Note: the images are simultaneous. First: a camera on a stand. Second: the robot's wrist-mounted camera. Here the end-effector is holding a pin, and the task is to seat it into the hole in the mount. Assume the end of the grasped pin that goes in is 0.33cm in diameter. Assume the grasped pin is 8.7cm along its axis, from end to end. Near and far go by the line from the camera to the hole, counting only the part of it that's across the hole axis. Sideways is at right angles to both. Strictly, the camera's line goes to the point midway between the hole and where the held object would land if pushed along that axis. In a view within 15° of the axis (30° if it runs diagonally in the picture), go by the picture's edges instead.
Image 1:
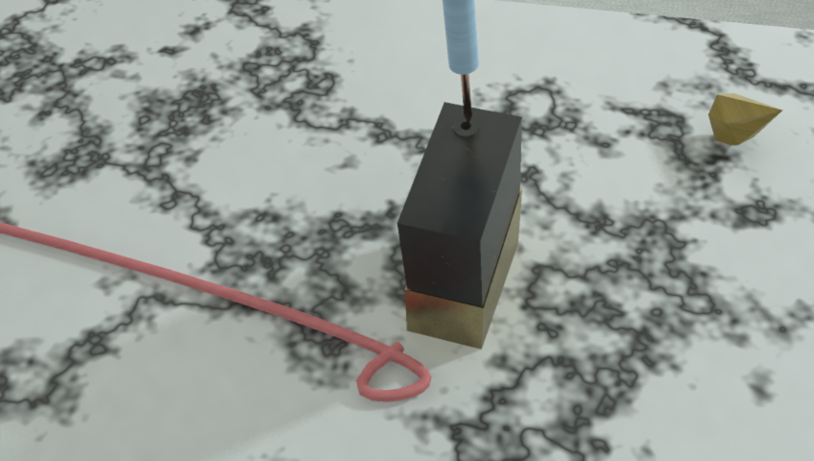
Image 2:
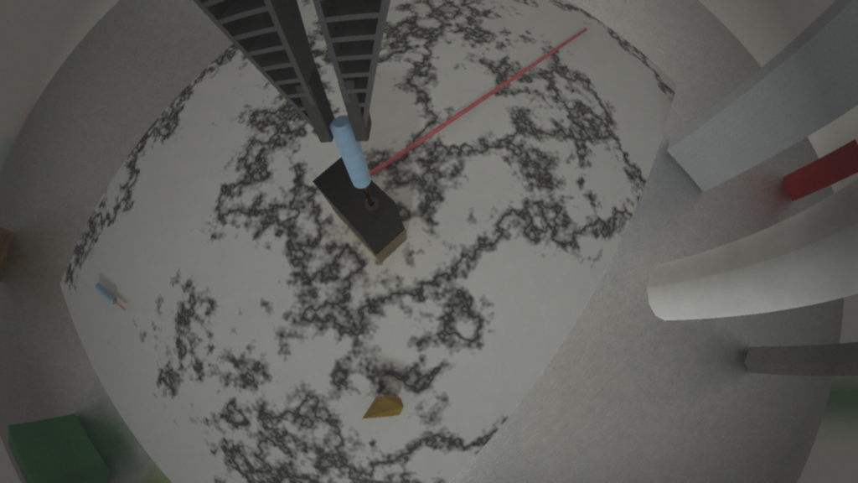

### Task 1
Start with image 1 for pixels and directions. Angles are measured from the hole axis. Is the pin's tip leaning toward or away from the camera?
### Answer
It's leaning toward the camera.

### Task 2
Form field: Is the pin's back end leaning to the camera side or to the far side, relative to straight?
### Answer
The back end leans 3° to the far side.

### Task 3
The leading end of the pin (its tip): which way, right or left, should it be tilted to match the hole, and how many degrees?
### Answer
Left, 2°

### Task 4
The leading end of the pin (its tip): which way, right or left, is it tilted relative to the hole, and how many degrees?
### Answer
Right, 2°

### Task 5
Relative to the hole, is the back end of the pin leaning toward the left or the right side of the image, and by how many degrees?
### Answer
Toward the left side, 2 degrees

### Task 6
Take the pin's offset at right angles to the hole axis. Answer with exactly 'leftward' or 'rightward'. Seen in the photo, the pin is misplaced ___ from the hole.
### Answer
rightward

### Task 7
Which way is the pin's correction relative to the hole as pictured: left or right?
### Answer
Left
